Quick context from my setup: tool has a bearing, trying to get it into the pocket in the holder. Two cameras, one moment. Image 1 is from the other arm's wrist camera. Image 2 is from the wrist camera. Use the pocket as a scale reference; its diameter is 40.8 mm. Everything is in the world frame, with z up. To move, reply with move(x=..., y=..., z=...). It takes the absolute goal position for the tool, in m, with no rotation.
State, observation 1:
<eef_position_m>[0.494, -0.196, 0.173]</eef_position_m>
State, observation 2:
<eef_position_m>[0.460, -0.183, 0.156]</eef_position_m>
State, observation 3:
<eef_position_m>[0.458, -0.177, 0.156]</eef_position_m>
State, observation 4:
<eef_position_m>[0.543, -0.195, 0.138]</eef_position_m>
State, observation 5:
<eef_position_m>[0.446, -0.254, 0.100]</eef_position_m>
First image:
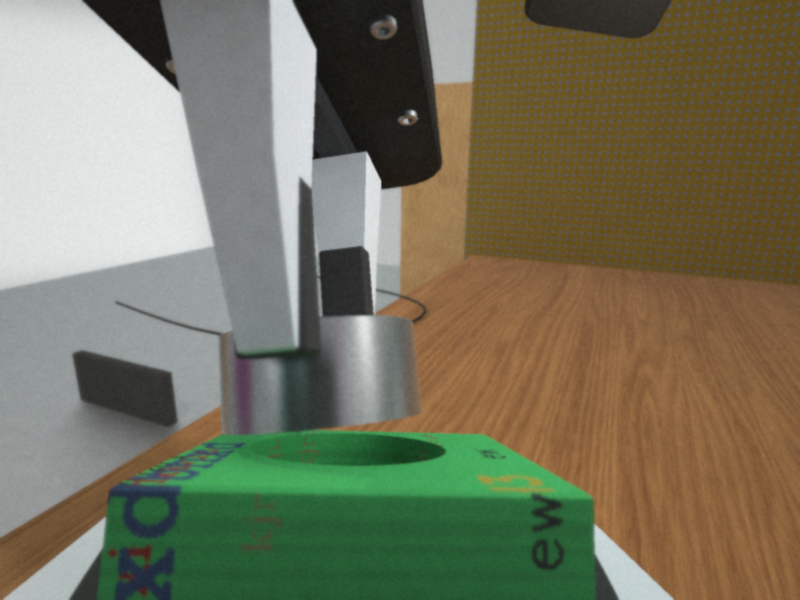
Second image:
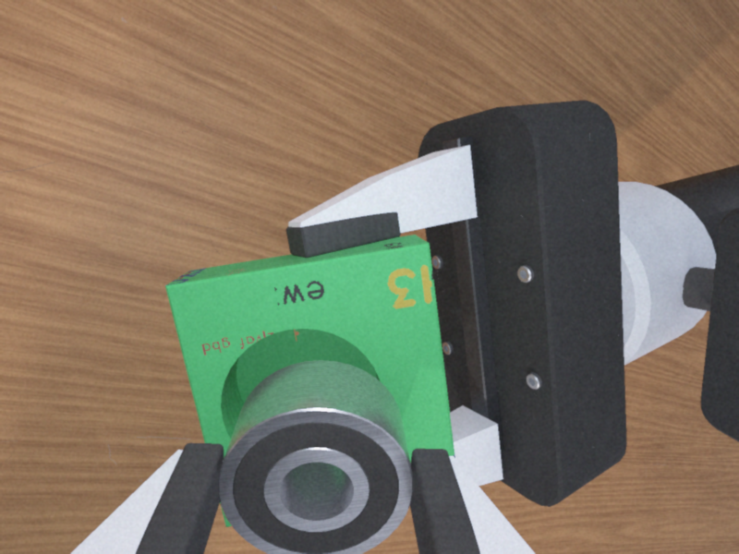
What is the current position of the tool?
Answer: [0.446, -0.254, 0.100]
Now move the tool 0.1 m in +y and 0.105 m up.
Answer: move(x=0.446, y=-0.154, z=0.205)
